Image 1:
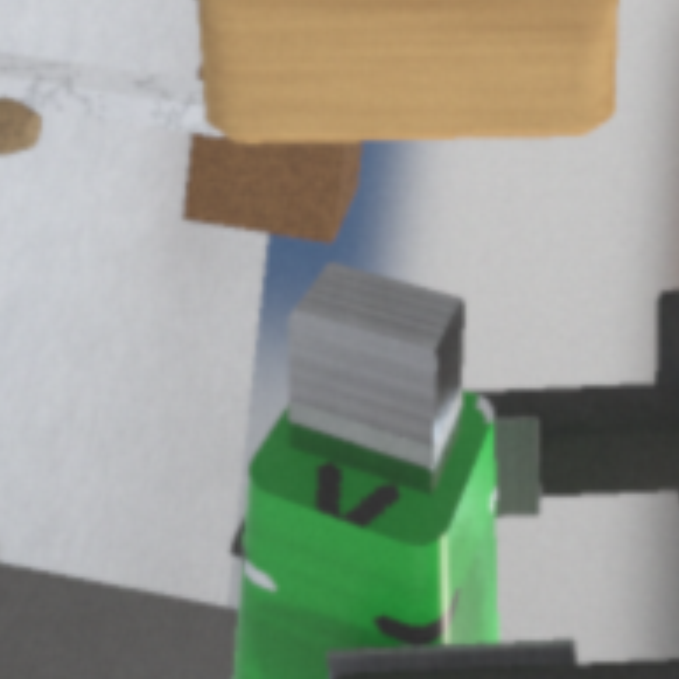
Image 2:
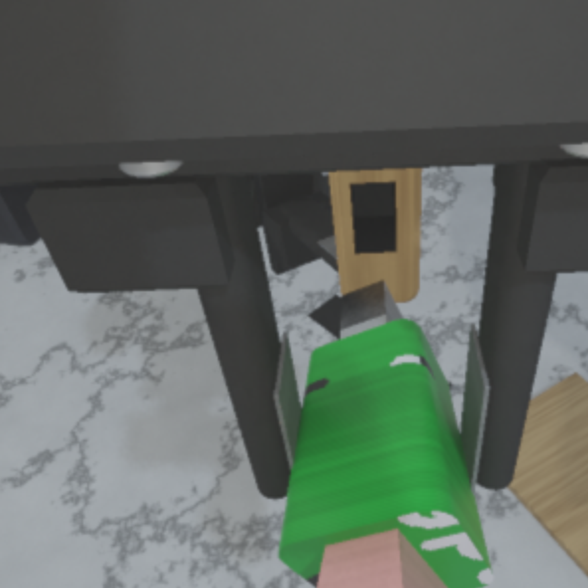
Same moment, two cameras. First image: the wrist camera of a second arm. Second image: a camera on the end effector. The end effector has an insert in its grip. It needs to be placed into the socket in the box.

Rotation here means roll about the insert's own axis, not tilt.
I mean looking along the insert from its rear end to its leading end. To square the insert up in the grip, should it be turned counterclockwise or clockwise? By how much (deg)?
21.4 degrees clockwise
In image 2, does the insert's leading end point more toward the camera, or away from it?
Away
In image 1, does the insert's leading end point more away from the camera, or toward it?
Toward
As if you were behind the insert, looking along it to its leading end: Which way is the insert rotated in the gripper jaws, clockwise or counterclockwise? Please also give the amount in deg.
21.4 degrees counterclockwise
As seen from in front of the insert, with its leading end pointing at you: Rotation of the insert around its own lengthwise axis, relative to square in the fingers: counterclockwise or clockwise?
Clockwise
